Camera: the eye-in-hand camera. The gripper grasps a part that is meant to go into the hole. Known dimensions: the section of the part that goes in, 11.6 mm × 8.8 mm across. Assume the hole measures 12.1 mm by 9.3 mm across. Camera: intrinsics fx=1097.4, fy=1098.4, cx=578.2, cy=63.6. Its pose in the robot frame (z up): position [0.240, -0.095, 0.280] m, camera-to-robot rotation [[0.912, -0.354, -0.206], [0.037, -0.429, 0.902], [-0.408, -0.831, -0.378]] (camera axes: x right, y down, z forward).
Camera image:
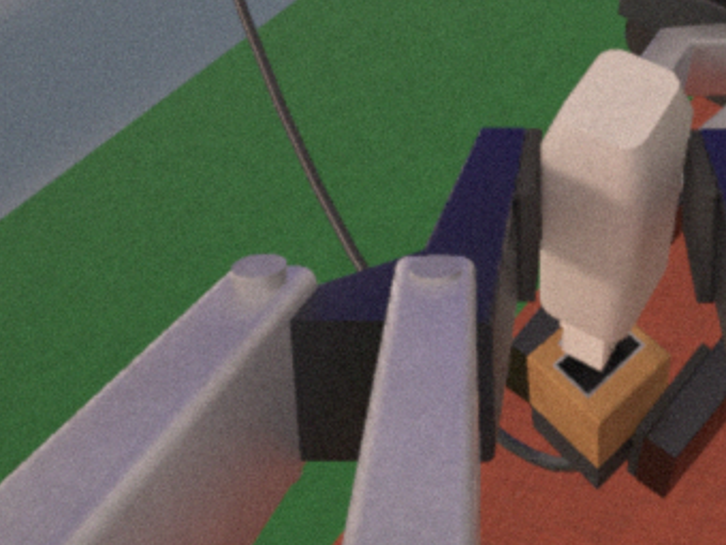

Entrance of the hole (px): (599, 355)
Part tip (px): (599, 330)
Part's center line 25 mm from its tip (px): (607, 243)
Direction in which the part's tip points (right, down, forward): [-0.03, 0.66, 0.75]
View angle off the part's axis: 27.6 degrees
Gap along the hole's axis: 7.4 mm
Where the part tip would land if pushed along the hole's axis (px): (599, 354)

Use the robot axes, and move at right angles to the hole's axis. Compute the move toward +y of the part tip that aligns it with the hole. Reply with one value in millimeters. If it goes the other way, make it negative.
-0.1

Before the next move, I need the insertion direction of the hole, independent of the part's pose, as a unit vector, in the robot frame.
[-0.39, 0.36, -0.85]

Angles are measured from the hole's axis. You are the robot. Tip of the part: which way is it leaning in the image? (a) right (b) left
b

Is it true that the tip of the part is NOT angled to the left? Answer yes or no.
no

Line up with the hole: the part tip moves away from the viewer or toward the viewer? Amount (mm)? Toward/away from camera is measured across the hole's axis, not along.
0.1 mm toward

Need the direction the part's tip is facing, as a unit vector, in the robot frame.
[-0.41, 0.40, -0.82]

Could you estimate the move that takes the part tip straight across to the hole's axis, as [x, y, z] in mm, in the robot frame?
[0.0, -0.1, 0.0]

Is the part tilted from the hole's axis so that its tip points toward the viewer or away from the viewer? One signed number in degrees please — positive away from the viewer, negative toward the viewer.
+2.3

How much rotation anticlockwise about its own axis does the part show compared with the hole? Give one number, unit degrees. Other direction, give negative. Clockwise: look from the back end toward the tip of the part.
+16.4

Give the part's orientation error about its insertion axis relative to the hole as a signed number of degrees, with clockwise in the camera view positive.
-16.4°
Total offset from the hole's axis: 0.1 mm
